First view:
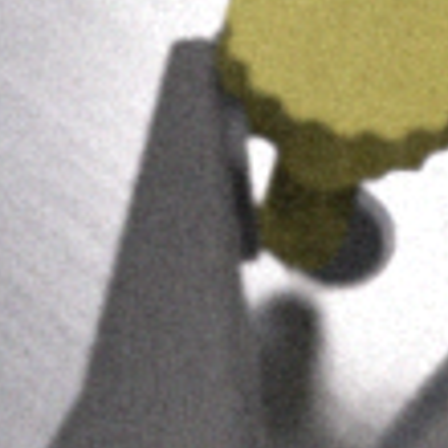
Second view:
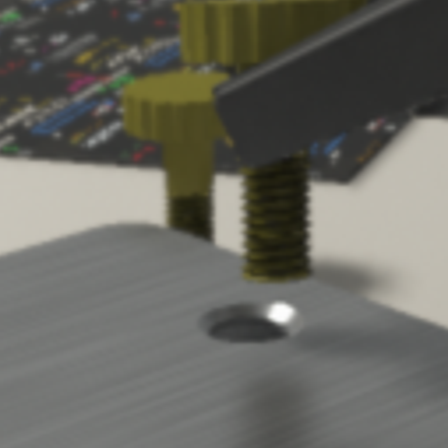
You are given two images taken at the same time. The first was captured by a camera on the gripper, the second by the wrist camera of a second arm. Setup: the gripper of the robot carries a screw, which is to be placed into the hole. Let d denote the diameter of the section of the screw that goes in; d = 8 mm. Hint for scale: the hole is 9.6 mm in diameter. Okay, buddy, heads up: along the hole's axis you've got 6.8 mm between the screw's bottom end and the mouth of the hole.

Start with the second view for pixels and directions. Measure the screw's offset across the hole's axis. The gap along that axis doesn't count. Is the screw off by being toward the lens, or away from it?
Toward the lens, 3.8 mm.
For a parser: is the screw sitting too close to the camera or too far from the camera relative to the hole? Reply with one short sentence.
It is too close to the camera.
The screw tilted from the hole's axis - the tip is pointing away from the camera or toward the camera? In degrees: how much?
toward, 10 degrees
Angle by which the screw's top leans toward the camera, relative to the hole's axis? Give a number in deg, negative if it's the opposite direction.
-10
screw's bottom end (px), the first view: (297, 232)
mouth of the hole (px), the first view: (334, 234)
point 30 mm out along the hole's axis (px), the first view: (340, 40)
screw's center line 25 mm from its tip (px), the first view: (351, 55)
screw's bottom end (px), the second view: (277, 276)
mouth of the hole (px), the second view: (250, 322)
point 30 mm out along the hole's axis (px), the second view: (248, 52)
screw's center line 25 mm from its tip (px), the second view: (273, 36)
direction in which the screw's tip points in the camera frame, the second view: [0.05, 0.93, 0.36]
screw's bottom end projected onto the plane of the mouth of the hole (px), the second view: (276, 335)
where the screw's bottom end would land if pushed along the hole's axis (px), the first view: (298, 268)
